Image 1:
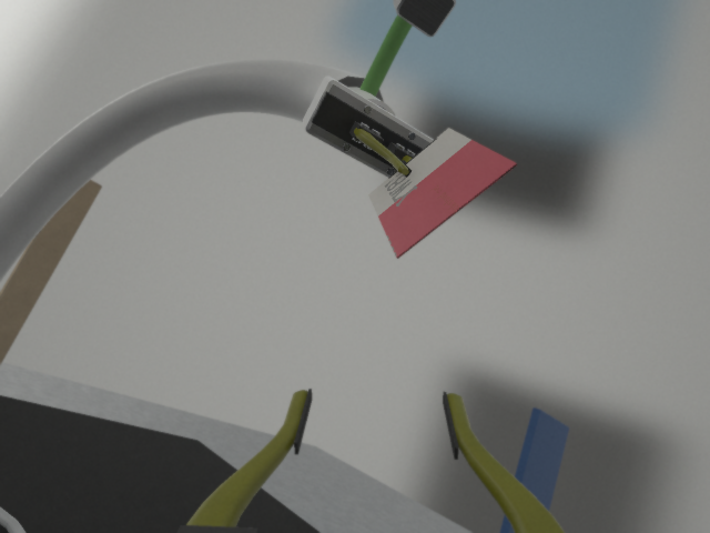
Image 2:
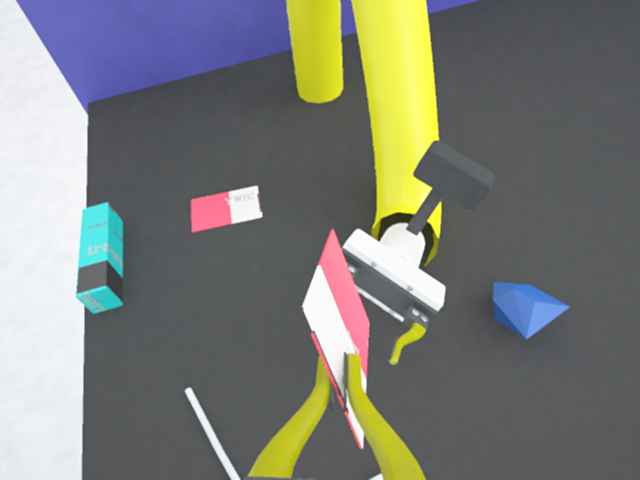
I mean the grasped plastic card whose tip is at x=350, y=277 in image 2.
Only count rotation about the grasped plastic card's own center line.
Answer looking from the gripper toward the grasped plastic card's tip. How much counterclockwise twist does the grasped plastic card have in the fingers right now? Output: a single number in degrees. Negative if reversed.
20
